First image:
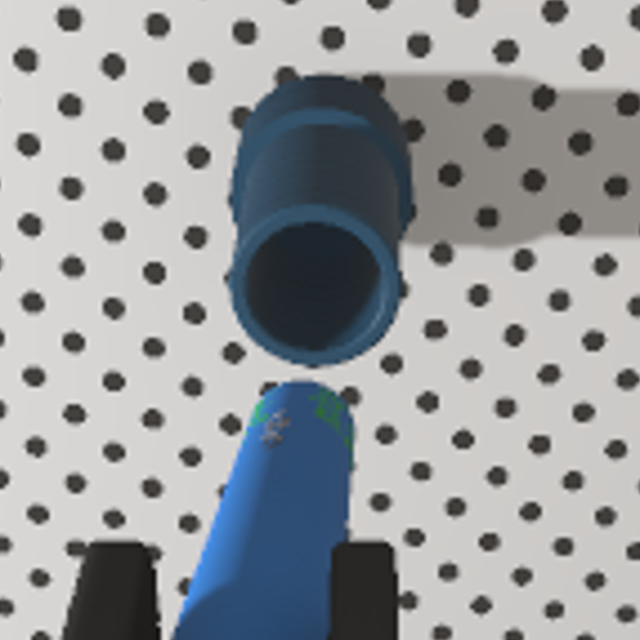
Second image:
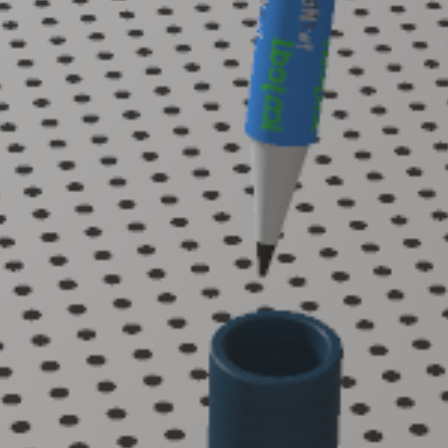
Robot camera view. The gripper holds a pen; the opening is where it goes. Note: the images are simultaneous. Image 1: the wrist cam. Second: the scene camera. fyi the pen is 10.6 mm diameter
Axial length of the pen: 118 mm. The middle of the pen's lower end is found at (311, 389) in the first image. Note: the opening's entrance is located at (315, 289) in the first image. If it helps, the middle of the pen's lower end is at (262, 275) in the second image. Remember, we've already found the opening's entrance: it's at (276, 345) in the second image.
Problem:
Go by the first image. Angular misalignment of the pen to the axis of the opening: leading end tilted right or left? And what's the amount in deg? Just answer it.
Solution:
2° right
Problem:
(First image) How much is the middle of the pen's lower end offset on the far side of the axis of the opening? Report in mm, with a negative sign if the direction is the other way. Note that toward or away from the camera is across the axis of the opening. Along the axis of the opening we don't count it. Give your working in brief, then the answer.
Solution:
The first image: leading end at (311, 389), opening at (315, 289)
The second image: leading end at (262, 275), opening at (276, 345)
Let g be the gap along the axis, d the offset away from the first image's camera, and s the offset to the right in the first image
s ≈ 0.3 mm
In the first image it looks 11.1 mm out along the axis: 0.37 g + 0.93 d = 11.1
In the second image it looks 10.3 mm out along the axis: 0.82 g - 0.5 d - 0.28 s = 10.3
Solving: g = 16.0 mm, d = 5.6 mm
Answer: 5.6
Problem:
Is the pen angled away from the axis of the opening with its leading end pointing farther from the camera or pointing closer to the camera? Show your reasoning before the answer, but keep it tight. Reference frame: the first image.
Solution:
Leading end at (311, 389)
50 mm back along its center line: (287, 501)
If it were straight, that would be at (296, 627)
The difference has a component of 117.0 px closer to the camera
At about 9.96 px/mm, that's 117.0 / 9.96 = 11.7 mm
Its back end leans asin(11.7 / 50) = 14° that way, so its leading end points farther from the camera
Answer: farther
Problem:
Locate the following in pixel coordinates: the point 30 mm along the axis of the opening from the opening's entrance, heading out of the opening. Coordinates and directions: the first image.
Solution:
(308, 396)
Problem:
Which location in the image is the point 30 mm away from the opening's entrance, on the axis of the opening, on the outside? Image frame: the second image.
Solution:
(282, 179)
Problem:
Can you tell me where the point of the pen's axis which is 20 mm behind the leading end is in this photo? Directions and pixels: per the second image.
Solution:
(278, 149)
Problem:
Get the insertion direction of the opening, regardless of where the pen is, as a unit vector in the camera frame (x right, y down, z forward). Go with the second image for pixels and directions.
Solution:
[-0.09, 0.84, 0.54]
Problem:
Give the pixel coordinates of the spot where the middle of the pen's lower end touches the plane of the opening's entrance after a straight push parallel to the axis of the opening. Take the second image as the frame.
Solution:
(259, 363)
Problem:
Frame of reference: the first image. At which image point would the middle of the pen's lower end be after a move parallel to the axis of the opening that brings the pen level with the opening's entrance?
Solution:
(315, 333)
